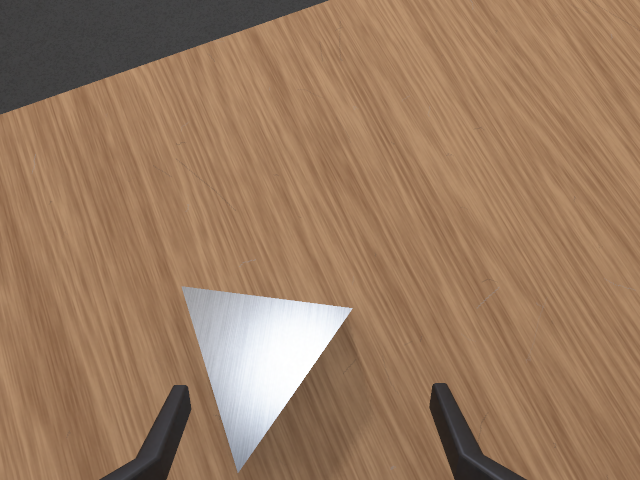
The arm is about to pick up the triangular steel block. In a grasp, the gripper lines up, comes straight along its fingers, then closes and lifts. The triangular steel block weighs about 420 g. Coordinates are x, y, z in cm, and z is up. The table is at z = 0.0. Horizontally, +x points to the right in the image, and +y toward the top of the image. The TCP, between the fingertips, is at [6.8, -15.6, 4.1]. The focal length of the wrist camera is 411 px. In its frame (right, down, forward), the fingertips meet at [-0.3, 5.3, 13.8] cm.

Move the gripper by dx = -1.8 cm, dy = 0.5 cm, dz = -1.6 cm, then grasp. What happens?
It slips out of the fingers as they lift.

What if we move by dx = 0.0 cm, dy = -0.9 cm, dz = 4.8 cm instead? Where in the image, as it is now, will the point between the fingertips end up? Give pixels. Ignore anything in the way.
[310, 459]

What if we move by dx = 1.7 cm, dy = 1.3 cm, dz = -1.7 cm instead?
[356, 358]

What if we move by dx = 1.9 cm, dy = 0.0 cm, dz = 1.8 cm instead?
[376, 401]
